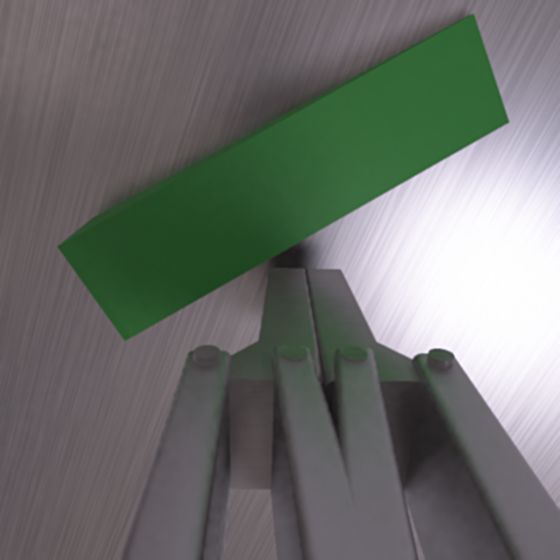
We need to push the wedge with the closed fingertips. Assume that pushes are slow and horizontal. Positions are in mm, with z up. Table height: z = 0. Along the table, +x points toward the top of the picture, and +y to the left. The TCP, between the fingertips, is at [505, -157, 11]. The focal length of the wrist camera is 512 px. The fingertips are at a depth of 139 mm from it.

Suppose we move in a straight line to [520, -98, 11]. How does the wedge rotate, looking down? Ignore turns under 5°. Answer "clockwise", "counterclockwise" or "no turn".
clockwise

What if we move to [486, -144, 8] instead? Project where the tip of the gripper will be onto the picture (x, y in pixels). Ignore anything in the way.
[255, 363]

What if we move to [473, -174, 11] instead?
[357, 407]

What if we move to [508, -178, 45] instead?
[411, 364]

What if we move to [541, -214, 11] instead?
[534, 178]
